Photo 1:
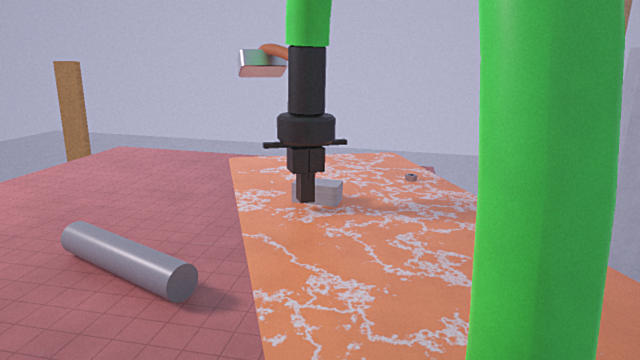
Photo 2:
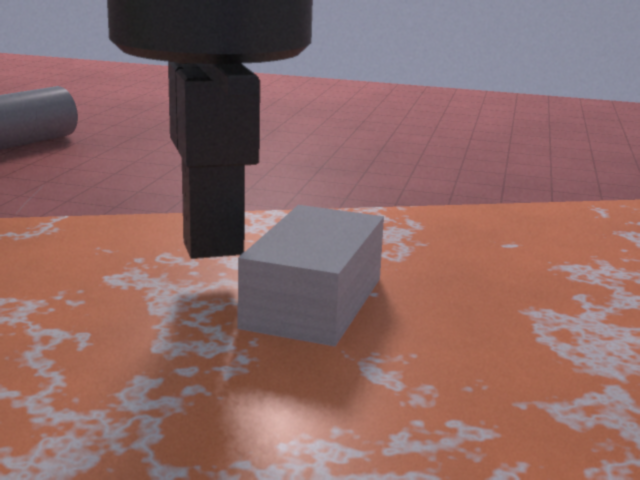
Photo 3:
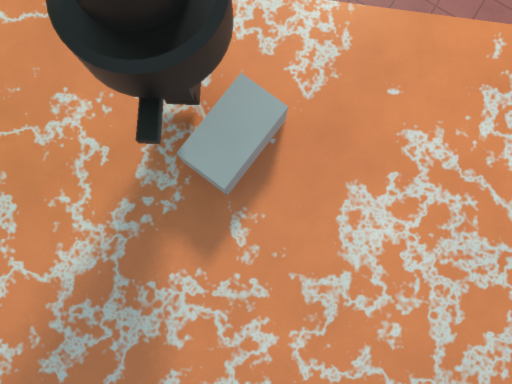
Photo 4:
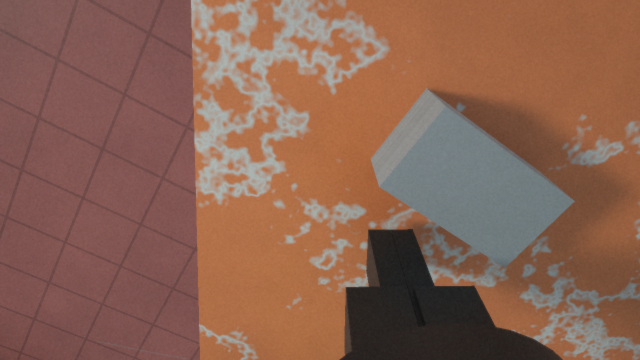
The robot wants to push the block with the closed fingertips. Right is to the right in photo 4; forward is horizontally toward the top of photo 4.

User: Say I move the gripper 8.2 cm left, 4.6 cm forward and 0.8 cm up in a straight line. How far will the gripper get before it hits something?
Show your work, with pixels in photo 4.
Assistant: Path of the gripper's tip: [388, 250] to [153, 147]
Height above the table: 1.3 cm to 2.1 cm
Nothing is in the way.
Answer: All the way
